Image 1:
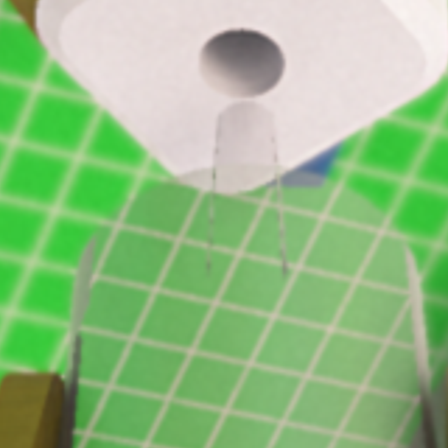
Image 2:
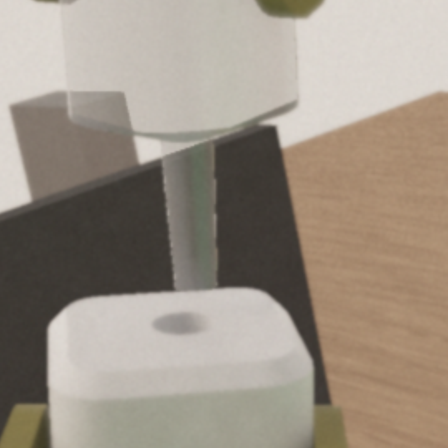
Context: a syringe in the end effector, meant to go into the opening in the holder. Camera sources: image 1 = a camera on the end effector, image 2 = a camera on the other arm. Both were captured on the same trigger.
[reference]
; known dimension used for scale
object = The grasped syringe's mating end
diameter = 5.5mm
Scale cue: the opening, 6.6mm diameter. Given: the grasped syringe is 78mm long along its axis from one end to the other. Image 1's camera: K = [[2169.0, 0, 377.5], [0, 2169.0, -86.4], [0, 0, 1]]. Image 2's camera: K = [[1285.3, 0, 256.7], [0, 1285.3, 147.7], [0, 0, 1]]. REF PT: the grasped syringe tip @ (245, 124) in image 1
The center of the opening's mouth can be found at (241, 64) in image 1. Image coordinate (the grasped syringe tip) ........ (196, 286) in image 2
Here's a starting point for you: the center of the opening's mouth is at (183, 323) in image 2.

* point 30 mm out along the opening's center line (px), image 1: (227, 350)
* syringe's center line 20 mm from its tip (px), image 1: (247, 308)
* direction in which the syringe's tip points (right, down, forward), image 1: [-0.06, -0.53, 0.84]
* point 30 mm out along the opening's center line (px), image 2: (175, 35)
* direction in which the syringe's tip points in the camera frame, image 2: [0.05, 0.97, 0.22]
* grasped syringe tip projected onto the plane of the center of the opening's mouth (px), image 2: (196, 312)
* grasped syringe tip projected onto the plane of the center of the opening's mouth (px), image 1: (246, 99)

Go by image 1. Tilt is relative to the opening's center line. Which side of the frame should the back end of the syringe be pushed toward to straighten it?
Left

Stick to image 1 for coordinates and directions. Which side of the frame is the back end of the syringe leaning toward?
Right

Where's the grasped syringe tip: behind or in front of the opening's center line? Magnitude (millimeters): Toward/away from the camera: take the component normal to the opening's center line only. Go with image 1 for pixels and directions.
behind, 3.4 mm

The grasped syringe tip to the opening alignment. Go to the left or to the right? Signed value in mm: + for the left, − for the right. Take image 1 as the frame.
0.5

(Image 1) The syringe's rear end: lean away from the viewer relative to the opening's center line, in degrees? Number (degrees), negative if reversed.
-1

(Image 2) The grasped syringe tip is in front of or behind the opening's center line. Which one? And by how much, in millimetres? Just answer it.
behind, 3.1 mm
